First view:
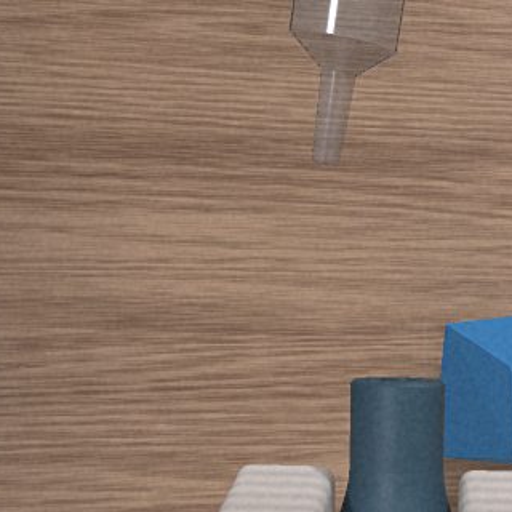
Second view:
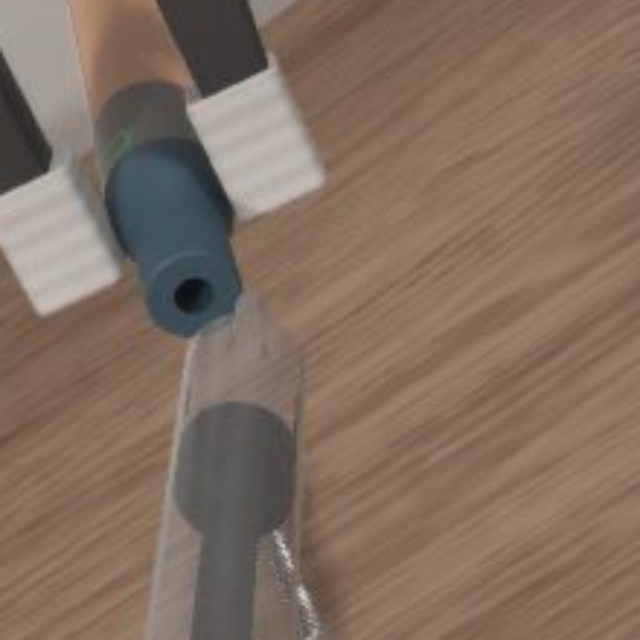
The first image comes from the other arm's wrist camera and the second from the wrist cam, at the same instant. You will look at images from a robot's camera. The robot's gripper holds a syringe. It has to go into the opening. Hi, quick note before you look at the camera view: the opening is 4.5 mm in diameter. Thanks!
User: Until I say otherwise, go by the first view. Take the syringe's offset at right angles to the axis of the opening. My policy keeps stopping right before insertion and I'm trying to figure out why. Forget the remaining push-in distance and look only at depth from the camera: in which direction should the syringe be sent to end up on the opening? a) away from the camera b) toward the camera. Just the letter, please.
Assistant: a
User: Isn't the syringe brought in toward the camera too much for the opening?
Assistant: Yes
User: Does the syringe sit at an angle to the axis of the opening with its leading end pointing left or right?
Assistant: Left
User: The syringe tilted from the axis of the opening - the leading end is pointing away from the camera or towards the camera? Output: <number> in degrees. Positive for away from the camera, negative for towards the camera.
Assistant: 9
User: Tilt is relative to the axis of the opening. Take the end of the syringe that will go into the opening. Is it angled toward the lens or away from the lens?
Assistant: Away from the lens
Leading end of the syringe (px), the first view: (325, 163)
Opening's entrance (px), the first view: (398, 379)
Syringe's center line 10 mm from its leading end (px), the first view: (340, 62)
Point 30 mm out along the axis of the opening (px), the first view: (402, 112)
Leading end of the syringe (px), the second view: (251, 305)
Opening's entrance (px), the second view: (194, 296)
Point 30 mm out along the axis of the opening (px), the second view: (235, 454)
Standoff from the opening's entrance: 23 mm
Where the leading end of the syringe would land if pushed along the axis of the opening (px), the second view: (217, 194)
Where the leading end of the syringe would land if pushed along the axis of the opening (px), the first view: (323, 384)
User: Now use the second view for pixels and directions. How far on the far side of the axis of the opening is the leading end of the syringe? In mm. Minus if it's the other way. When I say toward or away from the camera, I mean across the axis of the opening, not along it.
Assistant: -11
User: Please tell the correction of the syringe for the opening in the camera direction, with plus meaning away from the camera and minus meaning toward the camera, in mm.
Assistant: +11 mm
